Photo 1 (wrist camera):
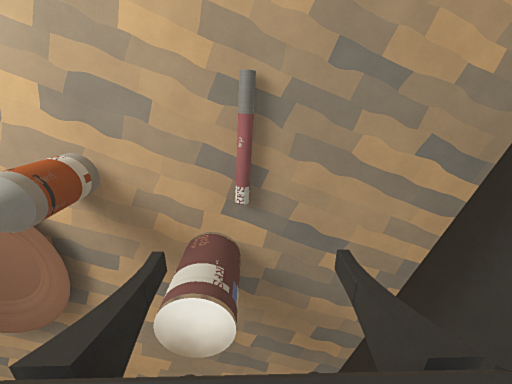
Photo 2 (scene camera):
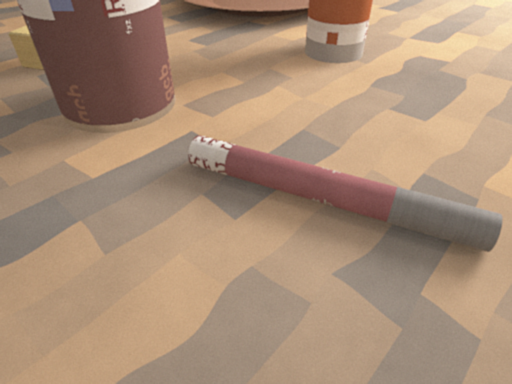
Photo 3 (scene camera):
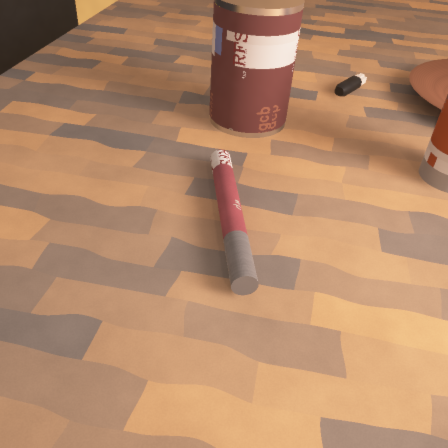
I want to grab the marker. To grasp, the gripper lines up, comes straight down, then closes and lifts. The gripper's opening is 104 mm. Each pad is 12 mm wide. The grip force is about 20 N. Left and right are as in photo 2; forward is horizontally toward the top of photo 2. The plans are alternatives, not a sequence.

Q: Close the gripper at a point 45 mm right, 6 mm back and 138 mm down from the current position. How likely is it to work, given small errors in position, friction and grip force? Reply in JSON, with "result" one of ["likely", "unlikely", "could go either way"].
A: {"result": "likely"}

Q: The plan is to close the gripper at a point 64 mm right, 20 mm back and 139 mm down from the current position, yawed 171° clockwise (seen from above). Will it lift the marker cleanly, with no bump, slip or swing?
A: Yes.

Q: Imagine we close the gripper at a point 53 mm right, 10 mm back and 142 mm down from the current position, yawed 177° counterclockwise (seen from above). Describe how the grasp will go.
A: It's held firmly, and lifts cleanly.

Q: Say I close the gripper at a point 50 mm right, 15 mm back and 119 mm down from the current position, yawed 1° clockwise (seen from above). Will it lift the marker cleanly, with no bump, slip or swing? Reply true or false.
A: false

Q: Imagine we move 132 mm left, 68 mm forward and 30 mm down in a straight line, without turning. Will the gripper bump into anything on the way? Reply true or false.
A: false

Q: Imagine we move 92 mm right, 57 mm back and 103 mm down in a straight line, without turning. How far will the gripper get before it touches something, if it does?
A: All the way

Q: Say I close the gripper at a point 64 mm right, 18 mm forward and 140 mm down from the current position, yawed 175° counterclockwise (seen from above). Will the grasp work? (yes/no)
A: yes

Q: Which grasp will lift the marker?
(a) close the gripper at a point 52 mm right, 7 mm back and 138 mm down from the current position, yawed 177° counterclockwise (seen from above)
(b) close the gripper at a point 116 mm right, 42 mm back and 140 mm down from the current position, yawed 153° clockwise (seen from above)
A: (a)

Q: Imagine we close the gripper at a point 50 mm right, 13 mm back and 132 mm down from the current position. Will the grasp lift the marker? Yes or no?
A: No

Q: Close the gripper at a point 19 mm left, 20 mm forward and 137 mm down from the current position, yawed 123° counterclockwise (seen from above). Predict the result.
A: A finger catches its edge, and pushes it aside.

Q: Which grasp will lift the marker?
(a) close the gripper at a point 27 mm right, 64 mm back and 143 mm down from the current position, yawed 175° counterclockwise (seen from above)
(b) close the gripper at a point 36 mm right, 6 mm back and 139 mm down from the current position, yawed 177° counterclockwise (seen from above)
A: (b)
